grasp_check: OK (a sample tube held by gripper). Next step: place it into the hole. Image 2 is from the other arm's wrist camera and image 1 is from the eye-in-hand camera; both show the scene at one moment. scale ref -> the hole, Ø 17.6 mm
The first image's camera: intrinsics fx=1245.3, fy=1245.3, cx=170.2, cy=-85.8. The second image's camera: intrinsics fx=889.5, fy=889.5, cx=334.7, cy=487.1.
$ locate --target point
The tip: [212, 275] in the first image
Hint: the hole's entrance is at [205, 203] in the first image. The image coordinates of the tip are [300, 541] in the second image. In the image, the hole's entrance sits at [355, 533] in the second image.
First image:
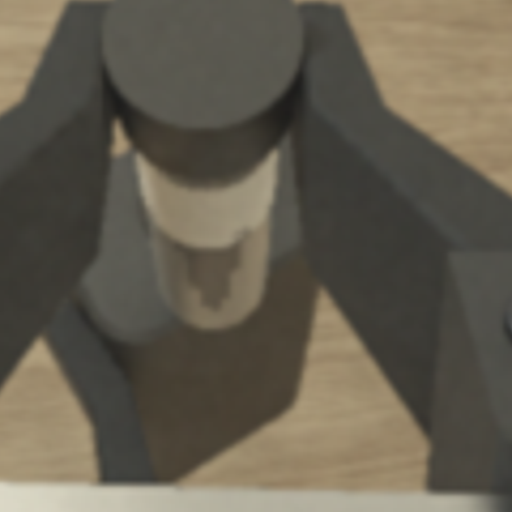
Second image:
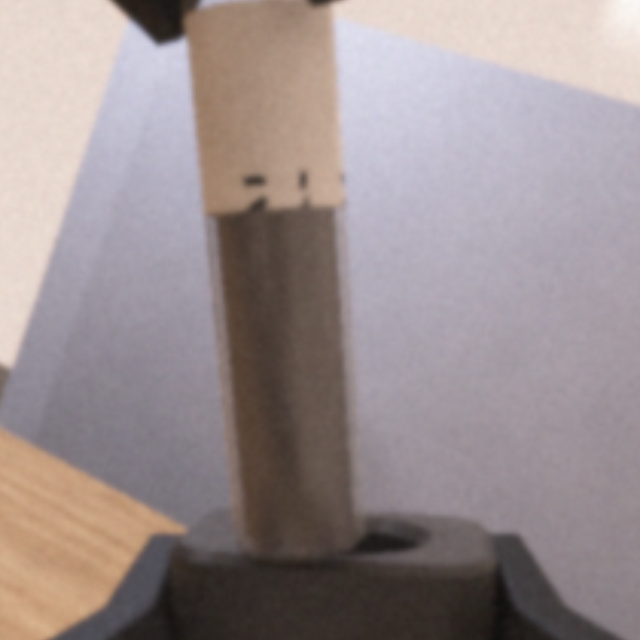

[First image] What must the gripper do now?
Tilt the sample tube's tail end 6 degrees to the far side, pivoting on its tip. Move the sample tube 1.2 mm left and 12.4 mm to the far side. Then slide it straight in.
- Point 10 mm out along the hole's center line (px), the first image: [206, 173]
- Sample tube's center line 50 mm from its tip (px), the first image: [206, 152]
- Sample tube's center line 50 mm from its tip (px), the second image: [267, 114]
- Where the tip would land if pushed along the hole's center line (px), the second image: [300, 552]
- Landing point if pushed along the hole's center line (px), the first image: [211, 279]
